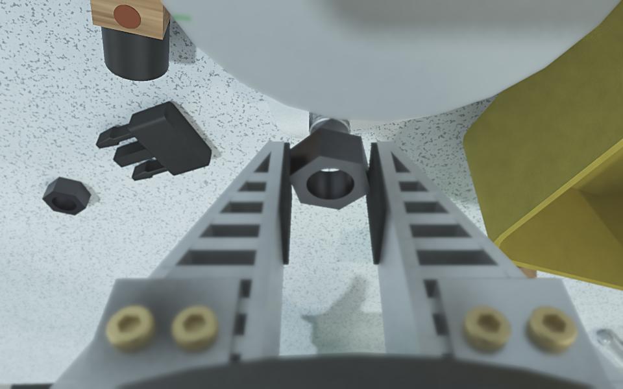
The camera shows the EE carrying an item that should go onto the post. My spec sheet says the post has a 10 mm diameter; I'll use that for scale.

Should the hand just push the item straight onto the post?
Yes. It's lined up and straight, so slide it straight on.
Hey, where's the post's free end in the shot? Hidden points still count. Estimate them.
(329, 133)
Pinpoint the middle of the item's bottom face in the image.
(329, 156)
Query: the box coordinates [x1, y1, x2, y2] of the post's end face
[309, 118, 350, 148]
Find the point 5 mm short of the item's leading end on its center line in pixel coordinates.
(330, 172)
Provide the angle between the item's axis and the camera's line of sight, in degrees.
47 degrees
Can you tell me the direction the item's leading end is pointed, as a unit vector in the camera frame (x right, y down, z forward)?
[0.00, -0.78, 0.63]
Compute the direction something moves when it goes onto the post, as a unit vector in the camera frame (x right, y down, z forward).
[0.00, -0.78, 0.63]
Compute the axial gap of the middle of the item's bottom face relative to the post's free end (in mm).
7.2 mm
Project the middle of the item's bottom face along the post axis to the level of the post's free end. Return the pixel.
(329, 133)
